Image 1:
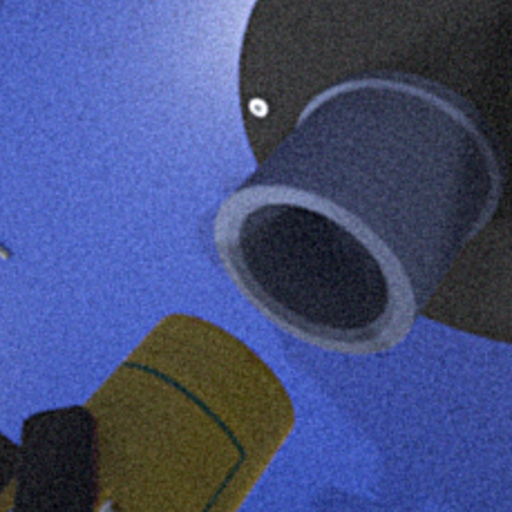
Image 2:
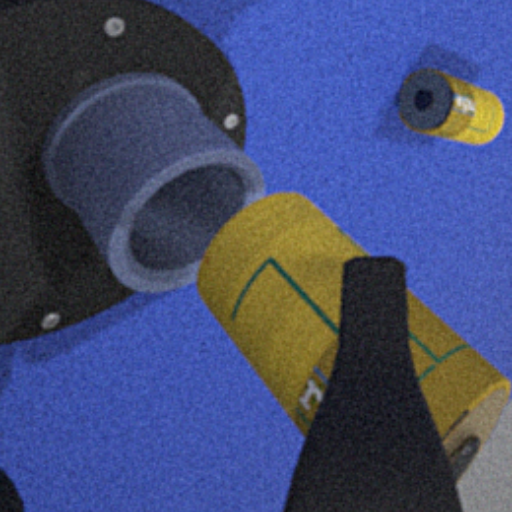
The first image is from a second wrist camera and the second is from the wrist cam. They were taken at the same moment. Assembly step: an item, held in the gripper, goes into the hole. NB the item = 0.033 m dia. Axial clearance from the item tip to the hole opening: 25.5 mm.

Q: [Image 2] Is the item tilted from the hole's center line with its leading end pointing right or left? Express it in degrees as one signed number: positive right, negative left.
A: 0

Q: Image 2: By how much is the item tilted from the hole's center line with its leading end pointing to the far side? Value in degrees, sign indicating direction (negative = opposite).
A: 0

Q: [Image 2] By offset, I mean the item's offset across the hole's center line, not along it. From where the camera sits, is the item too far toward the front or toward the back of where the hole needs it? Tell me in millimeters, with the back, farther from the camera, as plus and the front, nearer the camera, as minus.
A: -6 mm

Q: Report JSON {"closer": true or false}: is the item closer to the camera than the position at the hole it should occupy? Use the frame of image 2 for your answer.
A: {"closer": true}
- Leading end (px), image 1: (222, 374)
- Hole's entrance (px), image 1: (302, 274)
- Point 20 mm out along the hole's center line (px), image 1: (252, 337)
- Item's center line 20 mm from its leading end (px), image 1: (162, 449)
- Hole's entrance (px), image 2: (195, 223)
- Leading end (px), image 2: (259, 250)
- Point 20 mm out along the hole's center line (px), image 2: (234, 269)
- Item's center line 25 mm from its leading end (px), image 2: (324, 321)
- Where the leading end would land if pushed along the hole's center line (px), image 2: (206, 192)
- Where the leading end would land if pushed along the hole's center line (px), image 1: (285, 294)
